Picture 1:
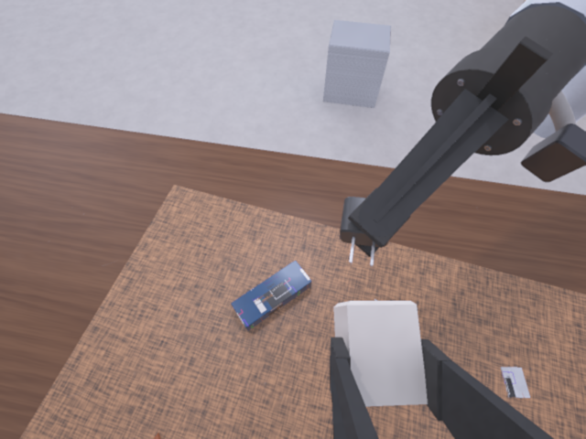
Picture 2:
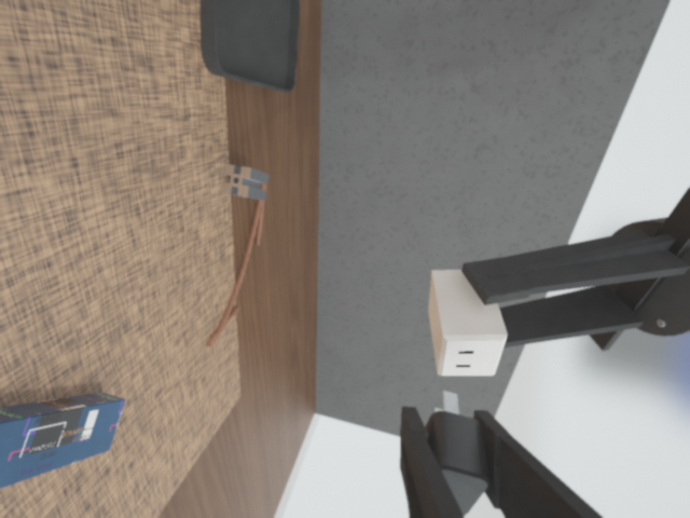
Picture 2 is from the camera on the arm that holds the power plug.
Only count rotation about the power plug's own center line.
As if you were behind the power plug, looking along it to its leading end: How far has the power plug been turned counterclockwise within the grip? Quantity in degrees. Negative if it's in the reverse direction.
-9

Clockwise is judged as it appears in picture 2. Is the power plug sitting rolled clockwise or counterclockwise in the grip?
clockwise
